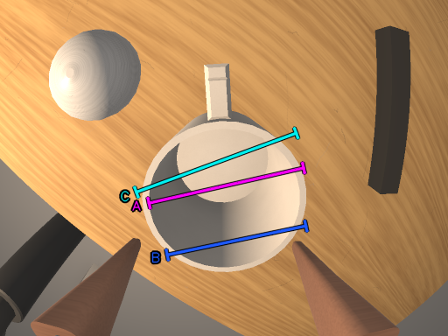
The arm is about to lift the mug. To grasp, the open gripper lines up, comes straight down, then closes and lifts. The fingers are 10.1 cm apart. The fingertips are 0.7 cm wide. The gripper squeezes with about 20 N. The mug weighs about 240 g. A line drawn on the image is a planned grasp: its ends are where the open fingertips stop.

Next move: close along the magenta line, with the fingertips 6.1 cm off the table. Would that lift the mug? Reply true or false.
true
